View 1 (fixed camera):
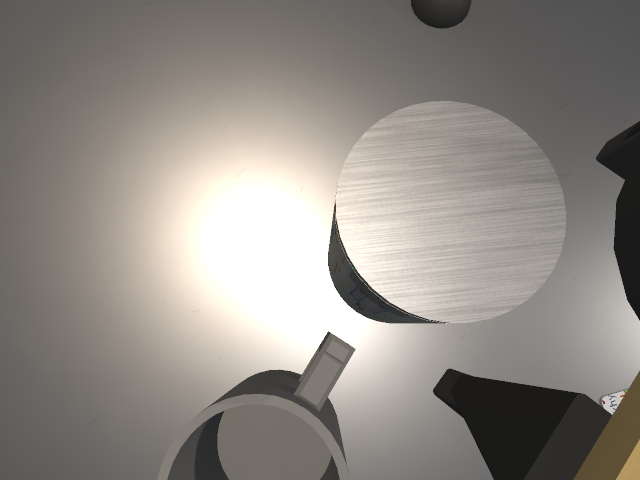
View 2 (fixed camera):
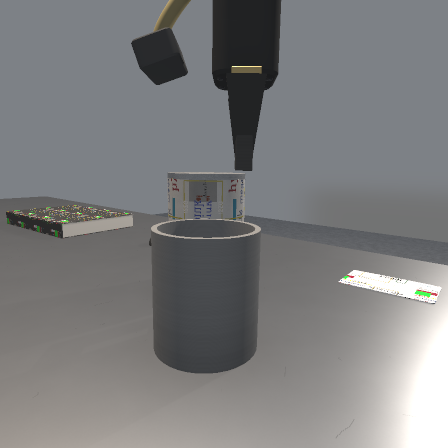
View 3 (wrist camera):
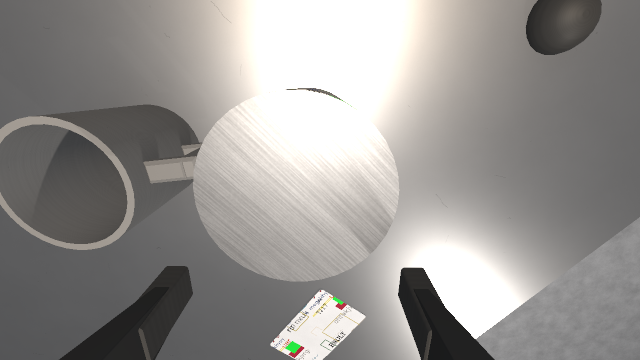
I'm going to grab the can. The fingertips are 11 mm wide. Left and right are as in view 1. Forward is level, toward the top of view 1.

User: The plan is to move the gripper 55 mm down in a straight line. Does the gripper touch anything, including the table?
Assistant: No
